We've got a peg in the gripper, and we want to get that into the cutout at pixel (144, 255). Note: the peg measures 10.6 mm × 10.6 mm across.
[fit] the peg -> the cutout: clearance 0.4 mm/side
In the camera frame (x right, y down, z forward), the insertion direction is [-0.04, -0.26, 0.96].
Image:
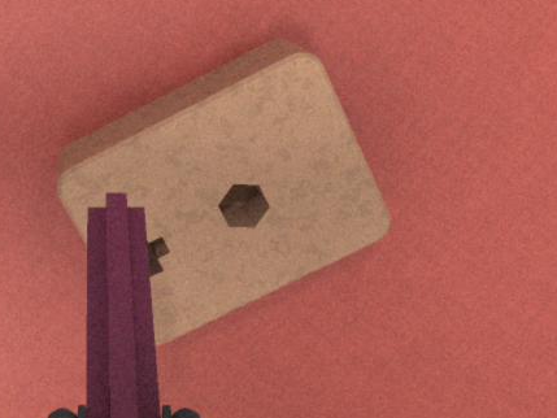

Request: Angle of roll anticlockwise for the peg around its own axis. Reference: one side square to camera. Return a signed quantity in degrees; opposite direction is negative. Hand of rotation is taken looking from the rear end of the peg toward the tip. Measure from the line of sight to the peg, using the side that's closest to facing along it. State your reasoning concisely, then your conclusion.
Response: Across its tip, its midline runs from (87, 213) to (144, 213)
Square to the camera, that would run from (87, 214) to (144, 212)
So it's rolled about 2° clockwise
So: -2
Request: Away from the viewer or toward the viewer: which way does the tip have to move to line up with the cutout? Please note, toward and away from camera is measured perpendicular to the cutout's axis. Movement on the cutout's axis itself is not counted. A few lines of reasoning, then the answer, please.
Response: Tip at (115, 213), cutout at (144, 255)
Gap along the axis ≈ 33.2 mm
Pushed straight in, it lands at (106, 160)
Its miss has a component of 100.6 px toward the viewer
Scale that way ≈ 4.06 px/mm
Offset = 100.6 / 4.06 = 24.8 mm
So: Away
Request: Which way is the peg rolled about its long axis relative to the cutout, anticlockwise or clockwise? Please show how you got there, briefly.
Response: Across its tip, its midline runs from (87, 213) to (144, 213)
Matched to the cutout, that would run from (90, 223) to (141, 203)
So it's rolled about 27° clockwise
So: Clockwise
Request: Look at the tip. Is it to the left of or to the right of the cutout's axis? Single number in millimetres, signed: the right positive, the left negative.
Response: -4.0
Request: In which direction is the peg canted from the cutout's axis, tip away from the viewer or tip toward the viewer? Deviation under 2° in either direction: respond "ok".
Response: Toward
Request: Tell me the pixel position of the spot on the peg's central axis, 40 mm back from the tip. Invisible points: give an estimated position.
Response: (122, 399)
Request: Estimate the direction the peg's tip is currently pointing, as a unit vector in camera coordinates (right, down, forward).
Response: [0.00, -0.60, 0.80]
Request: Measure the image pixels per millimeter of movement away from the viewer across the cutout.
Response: 3.9
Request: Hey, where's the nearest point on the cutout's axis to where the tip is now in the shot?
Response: (161, 325)
